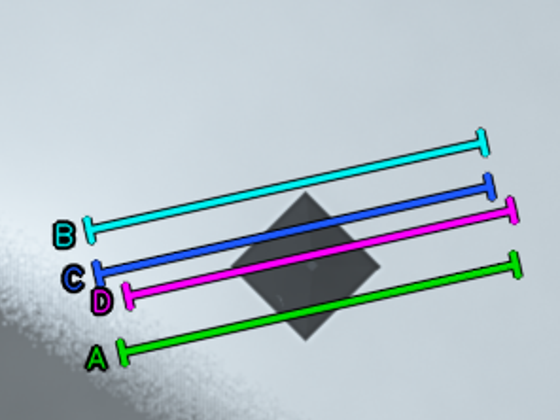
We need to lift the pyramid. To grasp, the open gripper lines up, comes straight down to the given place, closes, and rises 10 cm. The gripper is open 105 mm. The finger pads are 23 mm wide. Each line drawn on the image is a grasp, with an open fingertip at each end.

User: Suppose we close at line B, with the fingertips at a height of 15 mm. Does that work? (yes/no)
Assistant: no
